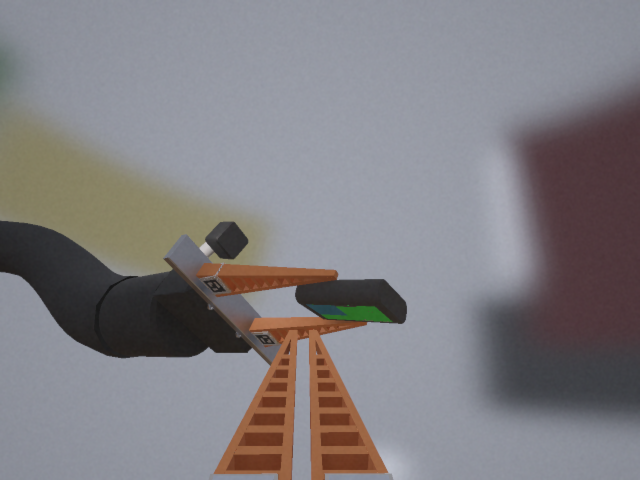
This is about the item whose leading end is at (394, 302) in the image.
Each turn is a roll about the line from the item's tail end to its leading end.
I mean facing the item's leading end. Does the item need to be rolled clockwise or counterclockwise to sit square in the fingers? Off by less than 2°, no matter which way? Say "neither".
Clockwise
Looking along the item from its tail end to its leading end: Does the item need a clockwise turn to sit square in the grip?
No
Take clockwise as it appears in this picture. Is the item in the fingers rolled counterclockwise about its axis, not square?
Yes
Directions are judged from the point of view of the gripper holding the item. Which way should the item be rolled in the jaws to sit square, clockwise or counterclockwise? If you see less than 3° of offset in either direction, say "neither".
Counterclockwise
